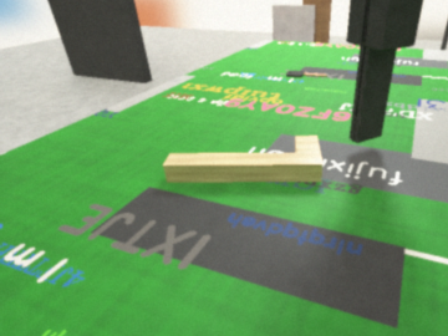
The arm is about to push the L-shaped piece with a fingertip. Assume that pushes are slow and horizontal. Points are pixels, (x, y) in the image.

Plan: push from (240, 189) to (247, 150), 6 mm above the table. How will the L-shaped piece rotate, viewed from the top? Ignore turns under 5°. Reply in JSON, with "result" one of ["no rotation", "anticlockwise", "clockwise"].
{"result": "clockwise"}
